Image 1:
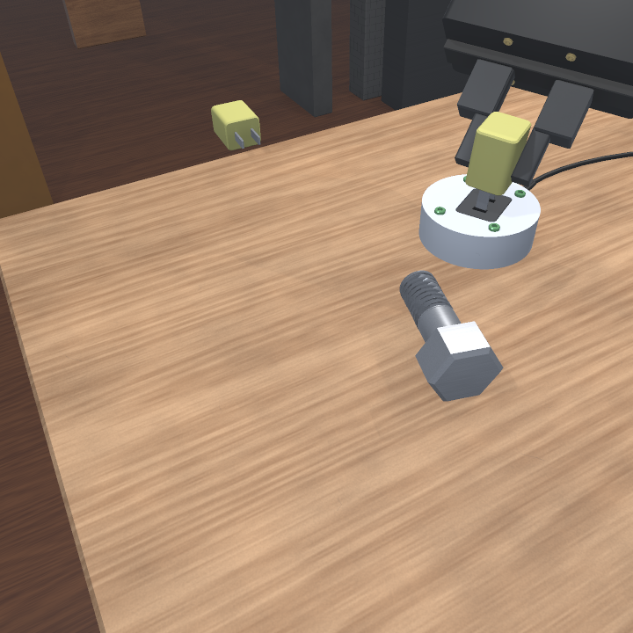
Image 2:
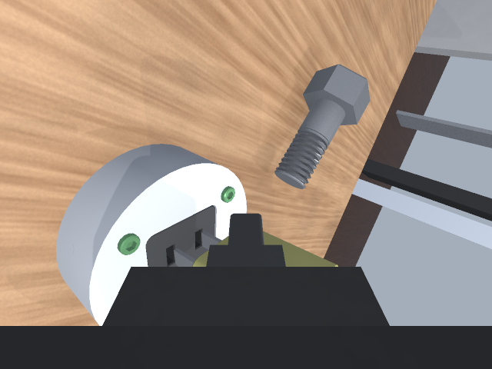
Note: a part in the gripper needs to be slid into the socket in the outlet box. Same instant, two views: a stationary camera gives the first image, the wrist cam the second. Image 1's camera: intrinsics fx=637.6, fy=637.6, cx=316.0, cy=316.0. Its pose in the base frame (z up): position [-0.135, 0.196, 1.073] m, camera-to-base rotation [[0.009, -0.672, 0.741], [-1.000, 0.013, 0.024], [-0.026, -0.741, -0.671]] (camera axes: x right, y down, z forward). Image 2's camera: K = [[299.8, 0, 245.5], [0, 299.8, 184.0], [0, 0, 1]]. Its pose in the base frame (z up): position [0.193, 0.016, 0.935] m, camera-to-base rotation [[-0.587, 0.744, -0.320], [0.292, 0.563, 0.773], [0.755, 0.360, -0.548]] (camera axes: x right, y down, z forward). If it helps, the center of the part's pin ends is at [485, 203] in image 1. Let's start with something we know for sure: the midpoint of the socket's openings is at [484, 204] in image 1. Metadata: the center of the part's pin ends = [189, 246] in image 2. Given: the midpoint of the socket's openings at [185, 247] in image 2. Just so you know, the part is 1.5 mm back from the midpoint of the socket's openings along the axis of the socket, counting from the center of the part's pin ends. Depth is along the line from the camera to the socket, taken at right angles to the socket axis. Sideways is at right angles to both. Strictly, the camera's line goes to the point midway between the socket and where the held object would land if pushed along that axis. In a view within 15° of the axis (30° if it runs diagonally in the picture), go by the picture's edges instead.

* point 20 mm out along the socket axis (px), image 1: [489, 174]
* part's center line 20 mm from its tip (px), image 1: [492, 174]
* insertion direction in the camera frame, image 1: [0.03, 0.74, 0.67]
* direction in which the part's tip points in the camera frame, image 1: [-0.02, 0.69, 0.72]
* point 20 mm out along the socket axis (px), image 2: [225, 276]
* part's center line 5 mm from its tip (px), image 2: [199, 252]
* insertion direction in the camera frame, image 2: [-0.76, -0.36, 0.55]
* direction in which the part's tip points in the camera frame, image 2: [-0.78, -0.28, 0.56]
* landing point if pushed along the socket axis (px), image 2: [187, 244]
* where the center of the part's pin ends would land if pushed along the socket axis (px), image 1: [484, 205]
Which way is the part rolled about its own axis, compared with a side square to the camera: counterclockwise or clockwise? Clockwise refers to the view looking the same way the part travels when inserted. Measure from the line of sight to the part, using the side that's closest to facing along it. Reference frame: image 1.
clockwise
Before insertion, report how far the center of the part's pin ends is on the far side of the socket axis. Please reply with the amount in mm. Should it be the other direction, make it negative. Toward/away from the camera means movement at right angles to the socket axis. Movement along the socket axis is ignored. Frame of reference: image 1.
-1
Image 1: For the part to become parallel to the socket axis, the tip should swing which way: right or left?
right
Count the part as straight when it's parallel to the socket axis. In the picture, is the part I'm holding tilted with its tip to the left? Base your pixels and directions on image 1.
Yes
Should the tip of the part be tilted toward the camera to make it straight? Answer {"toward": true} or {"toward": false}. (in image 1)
{"toward": true}
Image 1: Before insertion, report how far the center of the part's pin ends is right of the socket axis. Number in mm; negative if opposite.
0
